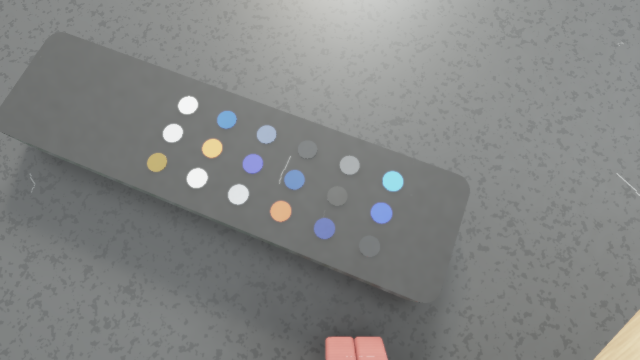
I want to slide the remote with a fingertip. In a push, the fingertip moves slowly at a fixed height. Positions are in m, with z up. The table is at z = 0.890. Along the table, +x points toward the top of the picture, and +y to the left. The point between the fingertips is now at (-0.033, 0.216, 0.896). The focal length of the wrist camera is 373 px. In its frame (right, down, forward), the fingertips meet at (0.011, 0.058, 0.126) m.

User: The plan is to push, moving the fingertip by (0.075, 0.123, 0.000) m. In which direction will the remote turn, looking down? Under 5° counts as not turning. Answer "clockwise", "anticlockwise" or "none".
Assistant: none
